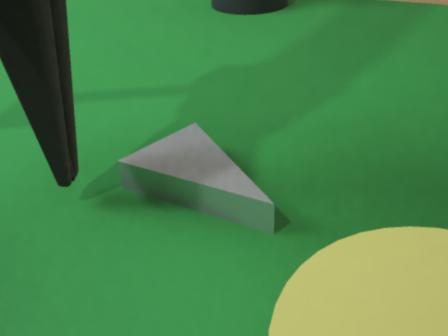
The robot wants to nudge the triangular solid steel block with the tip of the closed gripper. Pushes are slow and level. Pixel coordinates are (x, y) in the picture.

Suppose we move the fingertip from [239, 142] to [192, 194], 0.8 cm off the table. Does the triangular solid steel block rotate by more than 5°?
Yes
